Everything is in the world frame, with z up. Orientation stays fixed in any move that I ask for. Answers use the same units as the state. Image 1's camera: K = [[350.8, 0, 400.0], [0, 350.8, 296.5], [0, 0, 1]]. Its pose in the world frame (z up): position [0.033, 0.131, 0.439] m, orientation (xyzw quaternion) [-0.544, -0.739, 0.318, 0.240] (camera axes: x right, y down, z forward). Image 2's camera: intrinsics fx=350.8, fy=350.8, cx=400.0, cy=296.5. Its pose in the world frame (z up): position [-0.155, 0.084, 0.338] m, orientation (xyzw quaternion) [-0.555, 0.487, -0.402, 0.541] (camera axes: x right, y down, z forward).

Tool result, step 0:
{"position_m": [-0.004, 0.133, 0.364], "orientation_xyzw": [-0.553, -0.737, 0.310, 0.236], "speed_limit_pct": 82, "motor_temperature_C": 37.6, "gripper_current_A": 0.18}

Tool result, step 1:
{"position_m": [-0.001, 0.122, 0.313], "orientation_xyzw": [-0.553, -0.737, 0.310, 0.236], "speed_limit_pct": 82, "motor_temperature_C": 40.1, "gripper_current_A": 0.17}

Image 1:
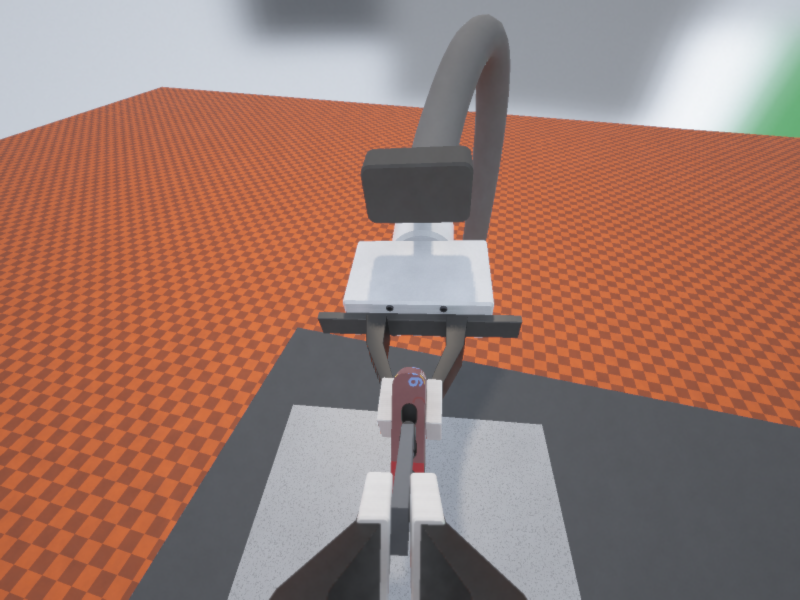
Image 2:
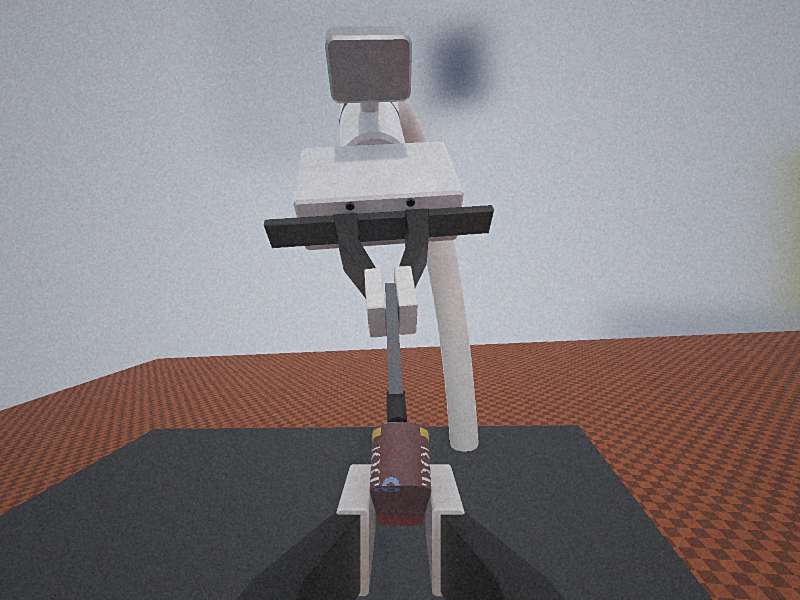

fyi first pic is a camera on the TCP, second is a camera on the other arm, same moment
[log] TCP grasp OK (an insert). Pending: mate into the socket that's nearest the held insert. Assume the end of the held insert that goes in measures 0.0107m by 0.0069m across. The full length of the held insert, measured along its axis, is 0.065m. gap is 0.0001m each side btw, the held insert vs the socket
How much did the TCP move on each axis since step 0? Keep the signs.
[0.003, -0.011, -0.051]
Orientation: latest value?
[-0.553, -0.737, 0.310, 0.236]
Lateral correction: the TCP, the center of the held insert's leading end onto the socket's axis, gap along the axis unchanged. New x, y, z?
[-0.004, 0.121, 0.316]
